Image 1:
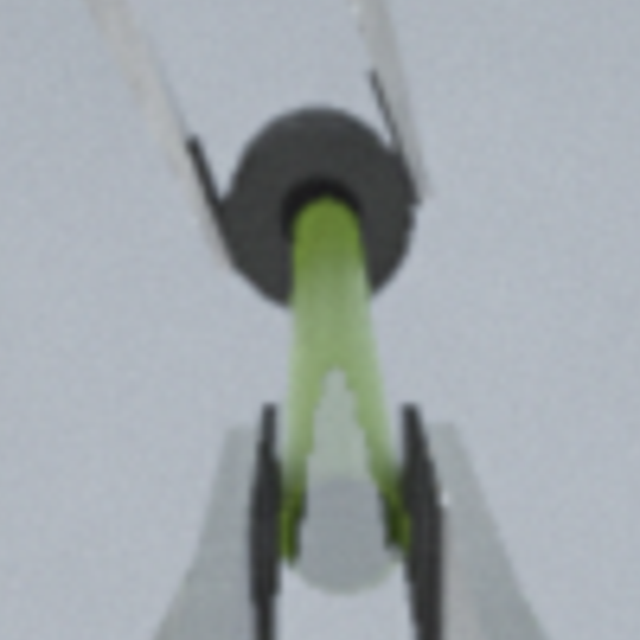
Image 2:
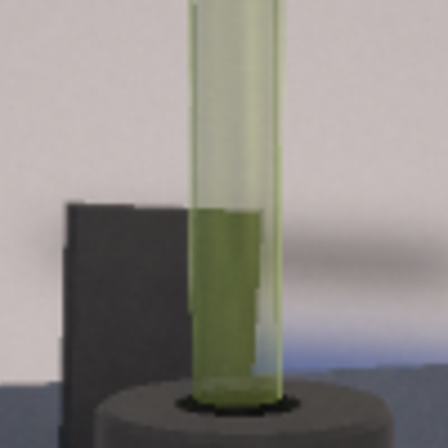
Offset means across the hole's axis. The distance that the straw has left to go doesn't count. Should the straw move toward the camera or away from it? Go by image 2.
toward
